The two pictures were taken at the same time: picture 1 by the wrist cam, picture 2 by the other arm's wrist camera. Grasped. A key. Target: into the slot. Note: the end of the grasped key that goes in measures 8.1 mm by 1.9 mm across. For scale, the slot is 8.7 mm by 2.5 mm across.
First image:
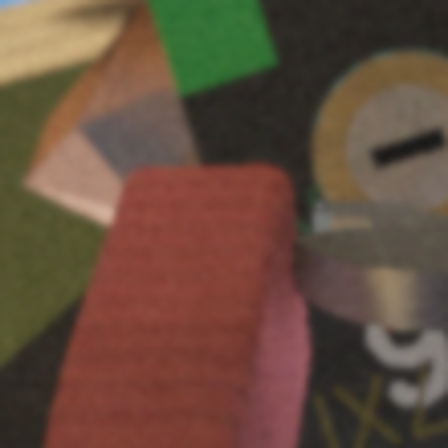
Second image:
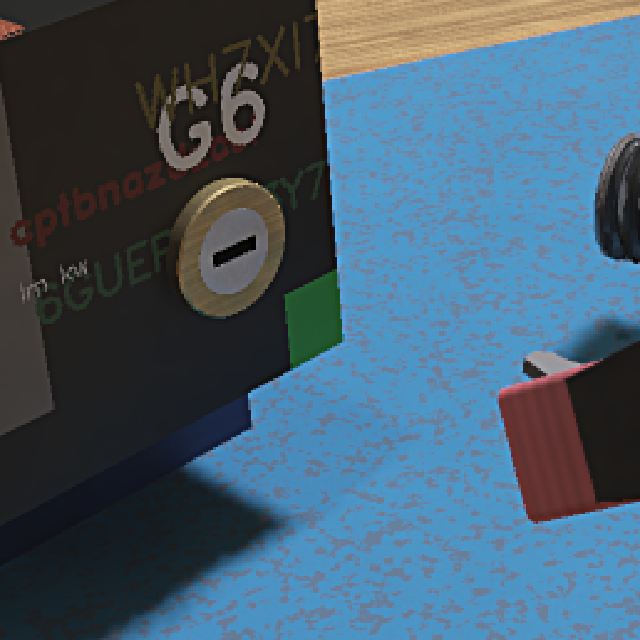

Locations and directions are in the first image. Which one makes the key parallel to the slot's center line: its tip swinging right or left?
right

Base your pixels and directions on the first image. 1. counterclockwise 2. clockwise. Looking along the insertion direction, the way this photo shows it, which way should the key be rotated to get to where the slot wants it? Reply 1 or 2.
1

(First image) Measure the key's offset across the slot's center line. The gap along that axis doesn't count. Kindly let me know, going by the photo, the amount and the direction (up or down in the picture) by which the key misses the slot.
Down, 3.4 mm

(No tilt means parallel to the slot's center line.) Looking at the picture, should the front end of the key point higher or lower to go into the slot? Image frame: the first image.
lower

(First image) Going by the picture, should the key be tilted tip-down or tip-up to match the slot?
tip-down
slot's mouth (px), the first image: (408, 148)
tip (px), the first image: (333, 214)
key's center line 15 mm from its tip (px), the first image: (399, 234)
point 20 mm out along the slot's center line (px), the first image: (390, 153)
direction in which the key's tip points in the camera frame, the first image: [-0.33, -0.04, 0.94]
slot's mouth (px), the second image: (234, 251)
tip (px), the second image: (541, 358)
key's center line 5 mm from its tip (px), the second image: (558, 370)
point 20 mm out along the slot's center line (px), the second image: (322, 289)
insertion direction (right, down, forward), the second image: [-0.68, -0.28, 0.68]
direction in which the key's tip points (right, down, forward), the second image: [-0.32, -0.25, 0.92]
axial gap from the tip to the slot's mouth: 61.7 mm
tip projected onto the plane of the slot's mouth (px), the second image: (237, 230)
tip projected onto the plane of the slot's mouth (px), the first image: (409, 179)

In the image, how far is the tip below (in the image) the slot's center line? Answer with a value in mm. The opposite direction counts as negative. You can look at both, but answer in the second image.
-3.2

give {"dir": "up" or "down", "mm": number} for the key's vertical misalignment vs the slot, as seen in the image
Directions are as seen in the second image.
{"dir": "up", "mm": 3.2}
